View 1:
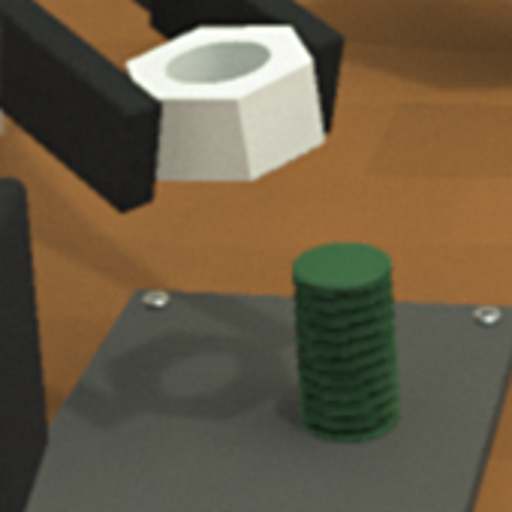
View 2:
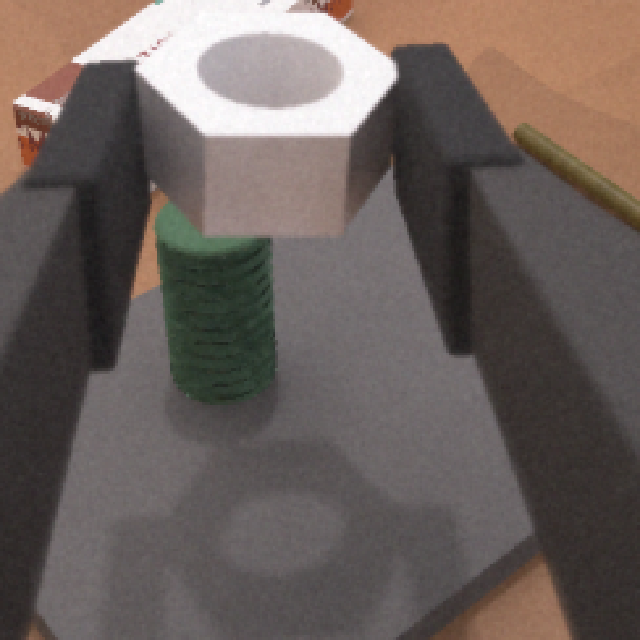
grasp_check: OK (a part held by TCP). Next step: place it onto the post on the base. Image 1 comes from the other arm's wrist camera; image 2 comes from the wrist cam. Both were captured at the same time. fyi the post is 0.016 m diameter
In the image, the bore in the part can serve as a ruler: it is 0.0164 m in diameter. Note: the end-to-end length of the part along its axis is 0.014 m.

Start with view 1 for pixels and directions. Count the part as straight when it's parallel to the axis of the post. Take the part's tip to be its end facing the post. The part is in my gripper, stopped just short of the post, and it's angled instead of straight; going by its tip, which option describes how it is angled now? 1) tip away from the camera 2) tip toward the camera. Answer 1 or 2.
1

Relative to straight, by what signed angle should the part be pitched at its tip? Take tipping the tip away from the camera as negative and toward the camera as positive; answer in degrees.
+2°

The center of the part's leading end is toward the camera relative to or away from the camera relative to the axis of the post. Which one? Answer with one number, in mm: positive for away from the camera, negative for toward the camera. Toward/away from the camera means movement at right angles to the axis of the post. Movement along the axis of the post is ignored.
+7.0

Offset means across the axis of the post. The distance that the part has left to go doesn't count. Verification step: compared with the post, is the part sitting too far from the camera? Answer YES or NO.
YES

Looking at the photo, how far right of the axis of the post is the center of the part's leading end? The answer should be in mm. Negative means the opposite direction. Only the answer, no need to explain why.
-15.3

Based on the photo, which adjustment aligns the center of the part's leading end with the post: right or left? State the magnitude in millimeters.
Right, 15.3 mm
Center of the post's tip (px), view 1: (341, 262)
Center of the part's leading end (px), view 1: (232, 143)
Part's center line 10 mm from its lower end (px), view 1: (221, 83)
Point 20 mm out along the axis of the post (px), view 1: (334, 141)
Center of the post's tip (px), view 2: (211, 217)
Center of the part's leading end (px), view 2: (265, 168)
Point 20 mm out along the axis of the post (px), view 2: (201, 90)
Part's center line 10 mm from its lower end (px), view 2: (268, 95)
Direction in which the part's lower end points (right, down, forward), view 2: [-0.03, 0.85, 0.53]
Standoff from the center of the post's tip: 18.0 mm
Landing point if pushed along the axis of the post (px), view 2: (271, 287)
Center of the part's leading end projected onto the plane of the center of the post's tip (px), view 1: (240, 250)

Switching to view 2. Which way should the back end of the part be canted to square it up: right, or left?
It should be canted left.

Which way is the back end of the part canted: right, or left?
It's canted right.

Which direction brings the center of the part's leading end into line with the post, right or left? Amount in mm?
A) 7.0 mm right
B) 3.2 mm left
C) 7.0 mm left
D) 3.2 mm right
C

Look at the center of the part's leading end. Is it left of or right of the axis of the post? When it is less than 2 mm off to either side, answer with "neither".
Right
